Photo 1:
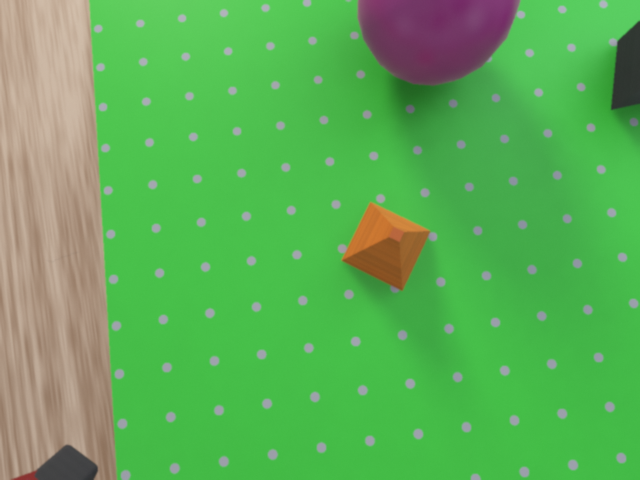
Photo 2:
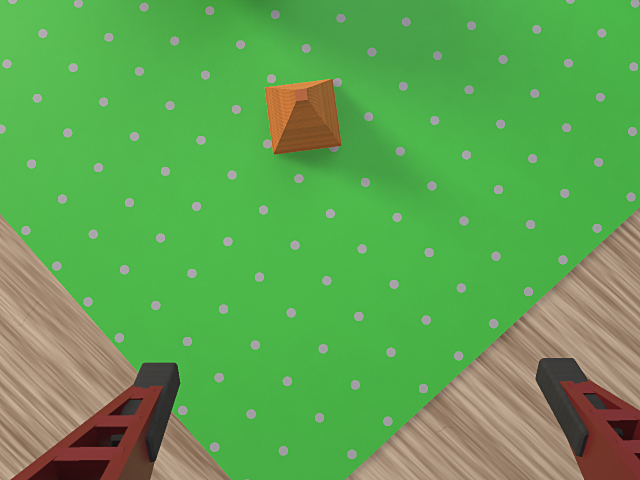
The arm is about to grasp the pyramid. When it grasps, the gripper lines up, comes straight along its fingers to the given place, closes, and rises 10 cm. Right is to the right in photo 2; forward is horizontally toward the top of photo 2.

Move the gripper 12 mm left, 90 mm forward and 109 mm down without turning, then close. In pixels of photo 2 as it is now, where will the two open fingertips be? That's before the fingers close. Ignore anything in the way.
(216, 123) and (405, 122)

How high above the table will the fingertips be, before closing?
11 mm

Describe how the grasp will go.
It's held firmly, and lifts cleanly.

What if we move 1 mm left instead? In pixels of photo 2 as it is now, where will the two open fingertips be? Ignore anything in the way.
(176, 373) and (533, 368)

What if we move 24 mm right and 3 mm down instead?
(282, 370) and (630, 366)

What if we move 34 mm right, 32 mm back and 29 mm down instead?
(321, 465) and (615, 461)

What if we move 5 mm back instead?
(178, 394) and (536, 390)

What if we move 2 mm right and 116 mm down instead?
(248, 324) and (436, 322)
